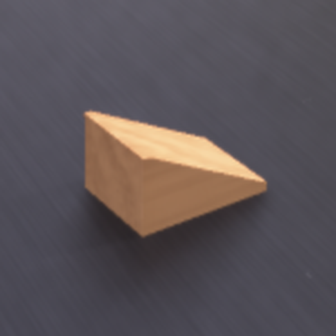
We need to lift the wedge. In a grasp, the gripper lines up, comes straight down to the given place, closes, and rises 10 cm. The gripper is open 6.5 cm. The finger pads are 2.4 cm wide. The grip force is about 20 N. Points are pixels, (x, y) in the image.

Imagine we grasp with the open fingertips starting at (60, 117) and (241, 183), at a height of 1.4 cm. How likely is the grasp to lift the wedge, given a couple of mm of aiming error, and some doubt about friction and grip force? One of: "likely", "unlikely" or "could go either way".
could go either way
